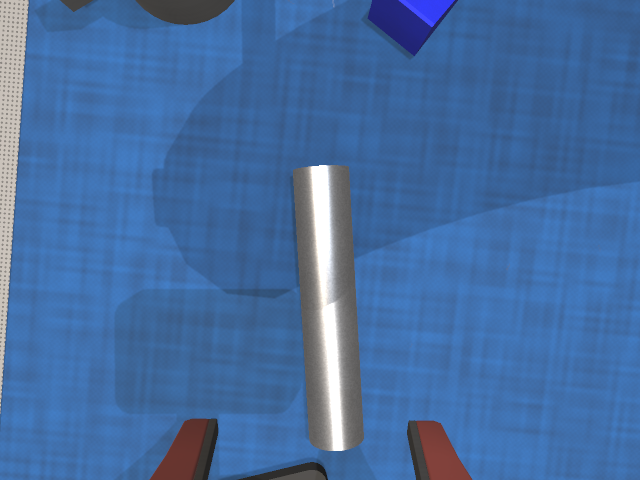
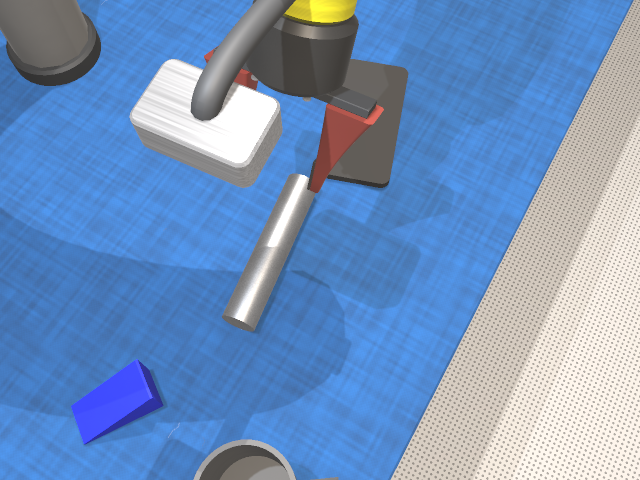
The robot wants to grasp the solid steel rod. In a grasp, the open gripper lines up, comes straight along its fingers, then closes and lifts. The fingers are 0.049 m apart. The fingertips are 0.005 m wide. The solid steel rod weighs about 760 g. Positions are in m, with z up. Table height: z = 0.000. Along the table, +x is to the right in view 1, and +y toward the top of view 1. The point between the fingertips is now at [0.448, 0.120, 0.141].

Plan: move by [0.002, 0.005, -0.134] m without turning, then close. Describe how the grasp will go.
It's held firmly, and lifts cleanly.

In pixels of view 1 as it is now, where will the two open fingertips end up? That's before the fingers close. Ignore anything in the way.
[272, 307] and [362, 308]

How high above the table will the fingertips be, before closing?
0.008 m
